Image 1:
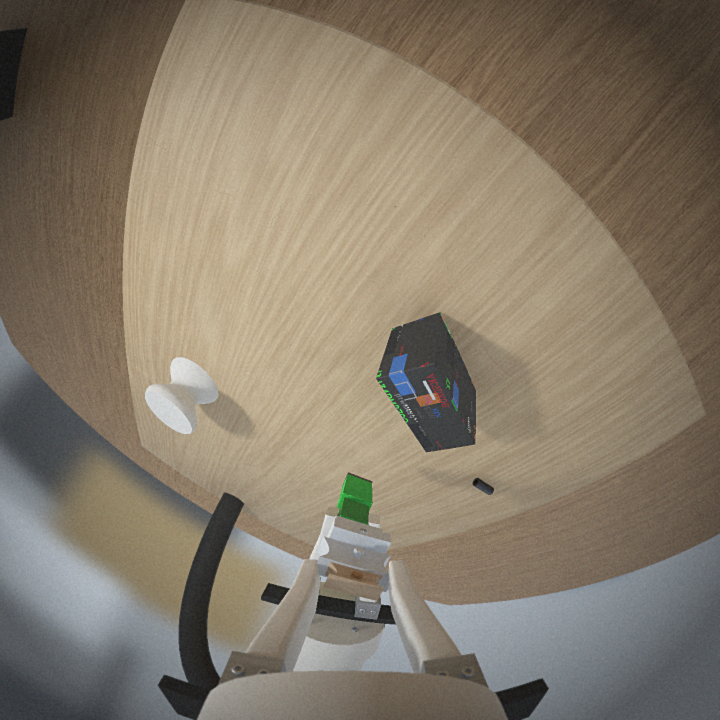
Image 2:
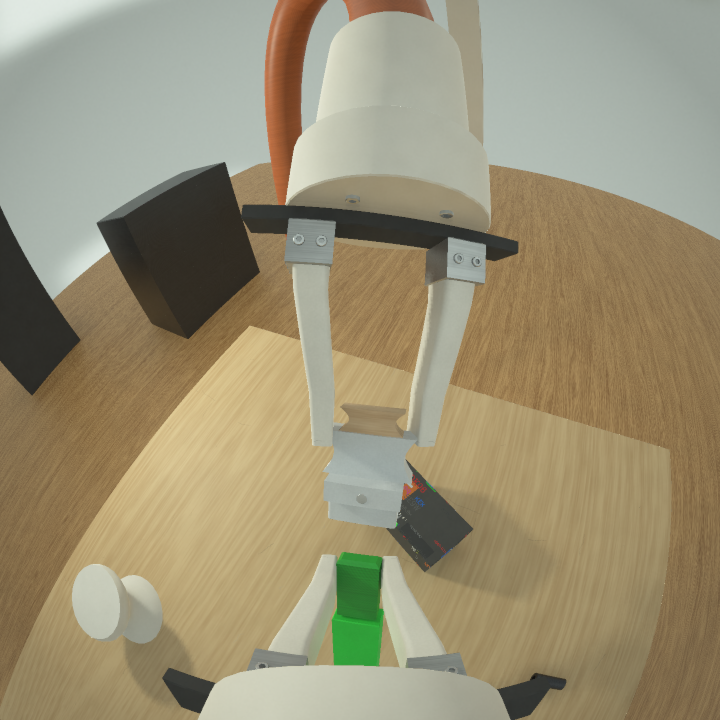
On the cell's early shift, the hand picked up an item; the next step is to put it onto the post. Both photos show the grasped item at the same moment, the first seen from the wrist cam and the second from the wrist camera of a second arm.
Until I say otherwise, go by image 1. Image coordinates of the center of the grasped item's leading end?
(354, 535)

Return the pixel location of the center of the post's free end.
(351, 526)

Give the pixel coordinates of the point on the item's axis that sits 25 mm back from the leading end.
(354, 558)

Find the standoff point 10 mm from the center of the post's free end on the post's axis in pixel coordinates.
(351, 532)

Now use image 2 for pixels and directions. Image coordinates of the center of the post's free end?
(359, 557)

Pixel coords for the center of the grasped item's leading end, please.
(364, 513)

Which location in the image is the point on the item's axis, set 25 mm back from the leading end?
(369, 465)

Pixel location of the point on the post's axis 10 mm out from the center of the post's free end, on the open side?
(360, 541)

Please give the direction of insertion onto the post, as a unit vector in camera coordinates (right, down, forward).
[-0.02, 1.00, 0.01]

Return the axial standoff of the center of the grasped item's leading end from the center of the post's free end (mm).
22.9

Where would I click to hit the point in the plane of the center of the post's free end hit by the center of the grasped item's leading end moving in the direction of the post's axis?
(363, 552)

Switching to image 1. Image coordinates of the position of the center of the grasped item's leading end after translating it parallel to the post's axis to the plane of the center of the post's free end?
(355, 521)

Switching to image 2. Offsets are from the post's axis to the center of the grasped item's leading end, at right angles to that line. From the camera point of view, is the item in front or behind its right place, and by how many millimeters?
Behind, 4.7 mm

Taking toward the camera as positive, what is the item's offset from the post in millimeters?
-4.7 mm

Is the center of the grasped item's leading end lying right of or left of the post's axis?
right

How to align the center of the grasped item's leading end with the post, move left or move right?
left

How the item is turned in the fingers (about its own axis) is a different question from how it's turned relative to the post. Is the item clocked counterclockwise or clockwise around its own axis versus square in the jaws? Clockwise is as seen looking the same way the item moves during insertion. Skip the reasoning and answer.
clockwise

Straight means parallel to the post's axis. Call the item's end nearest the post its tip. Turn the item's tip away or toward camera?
toward

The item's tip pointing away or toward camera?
away

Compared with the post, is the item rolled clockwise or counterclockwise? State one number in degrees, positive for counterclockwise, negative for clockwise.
2

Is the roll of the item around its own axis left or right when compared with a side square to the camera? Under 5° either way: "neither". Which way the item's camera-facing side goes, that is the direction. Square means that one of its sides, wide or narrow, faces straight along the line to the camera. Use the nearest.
left

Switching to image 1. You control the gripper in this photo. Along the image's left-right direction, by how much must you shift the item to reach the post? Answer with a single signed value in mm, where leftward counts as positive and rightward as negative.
+2.1 mm

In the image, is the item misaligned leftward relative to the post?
No
